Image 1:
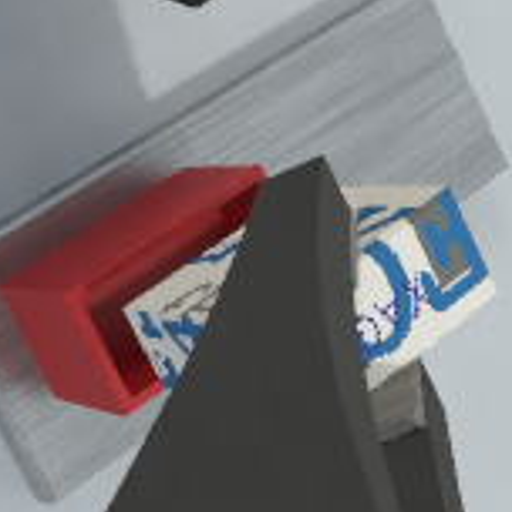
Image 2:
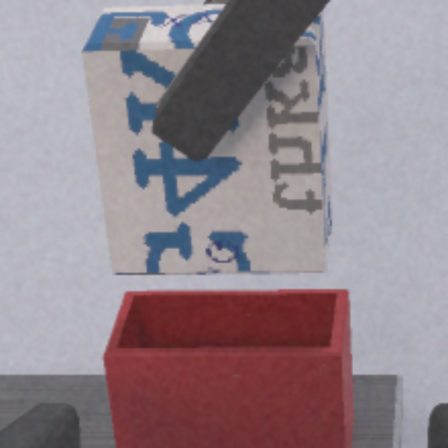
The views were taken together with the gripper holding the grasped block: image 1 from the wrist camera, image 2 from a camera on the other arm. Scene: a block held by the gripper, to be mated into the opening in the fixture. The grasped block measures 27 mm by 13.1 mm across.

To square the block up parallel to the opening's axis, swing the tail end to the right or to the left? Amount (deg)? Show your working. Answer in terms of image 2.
Leading end at [225, 252]
30 mm back along its center line: [204, 24]
If it were straight, that would be at [204, 24]
The difference has a component of 0.5 px to the left
At about 8.53 px/mm, that's 0.5 / 8.53 = 0.1 mm
Its tail end leans asin(0.1 / 30) = 0° that way
=> 0°
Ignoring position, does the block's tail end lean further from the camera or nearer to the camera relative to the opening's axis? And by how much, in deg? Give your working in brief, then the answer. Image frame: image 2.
Leading end at [225, 252]
30 mm back along its center line: [204, 24]
If it were straight, that would be at [204, 24]
The difference has a component of 0.0 px nearer to the camera
At about 3.01 px/mm, that's 0.0 / 3.01 = 0.0 mm
Its tail end leans asin(0.0 / 30) = 0° that way
=> 0°
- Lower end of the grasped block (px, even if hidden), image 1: [237, 293]
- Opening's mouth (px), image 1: [197, 286]
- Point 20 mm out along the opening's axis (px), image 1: [283, 294]
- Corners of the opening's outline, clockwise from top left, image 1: [80, 298], [258, 180], [304, 274], [131, 399]
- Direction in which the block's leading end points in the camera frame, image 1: [-0.56, 0.12, 0.82]
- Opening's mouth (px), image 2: [228, 320]
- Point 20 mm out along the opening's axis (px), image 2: [216, 181]
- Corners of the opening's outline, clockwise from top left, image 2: [133, 294], [337, 293], [330, 347], [116, 347]
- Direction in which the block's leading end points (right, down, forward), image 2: [0.07, 0.81, 0.58]
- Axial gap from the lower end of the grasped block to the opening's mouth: 10.0 mm
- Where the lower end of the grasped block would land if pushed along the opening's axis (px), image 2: [230, 319]
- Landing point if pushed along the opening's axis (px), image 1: [196, 289]
